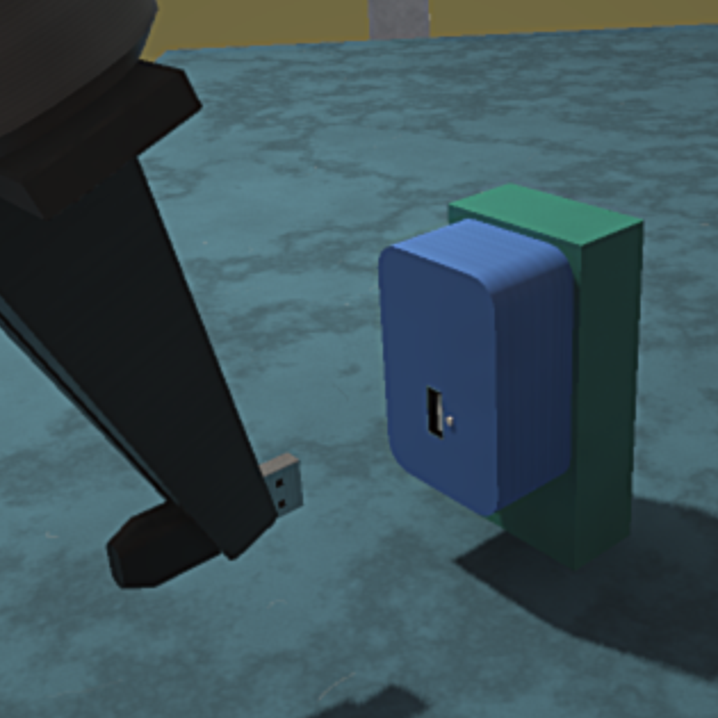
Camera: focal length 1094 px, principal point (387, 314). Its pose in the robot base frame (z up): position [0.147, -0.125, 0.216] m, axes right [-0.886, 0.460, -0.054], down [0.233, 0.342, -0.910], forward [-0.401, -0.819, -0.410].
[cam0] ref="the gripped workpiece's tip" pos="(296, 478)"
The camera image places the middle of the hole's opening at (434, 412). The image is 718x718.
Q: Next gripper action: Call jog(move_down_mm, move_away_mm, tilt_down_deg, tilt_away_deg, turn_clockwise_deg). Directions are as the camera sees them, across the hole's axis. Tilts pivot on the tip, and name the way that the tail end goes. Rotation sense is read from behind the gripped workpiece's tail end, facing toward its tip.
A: jog(0.0, 0.0, 0, 0, 0)
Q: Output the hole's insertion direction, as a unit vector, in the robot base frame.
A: [-0.98, -0.22, 0.00]
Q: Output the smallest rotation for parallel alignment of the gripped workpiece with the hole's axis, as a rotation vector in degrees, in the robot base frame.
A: [0, 0, 0]
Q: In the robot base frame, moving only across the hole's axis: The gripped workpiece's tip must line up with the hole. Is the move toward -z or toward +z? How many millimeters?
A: 0.0 mm
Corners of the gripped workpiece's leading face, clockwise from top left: (287, 451), (299, 459), (304, 506), (292, 497)
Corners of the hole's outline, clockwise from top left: (426, 386), (441, 393), (443, 439), (428, 431)
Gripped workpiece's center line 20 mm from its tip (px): (218, 516)
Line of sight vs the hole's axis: 55 deg
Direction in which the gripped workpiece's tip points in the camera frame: [0.76, -0.30, 0.57]
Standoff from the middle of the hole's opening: 40.8 mm
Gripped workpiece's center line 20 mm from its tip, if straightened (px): (217, 516)
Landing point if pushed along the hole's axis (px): (434, 412)
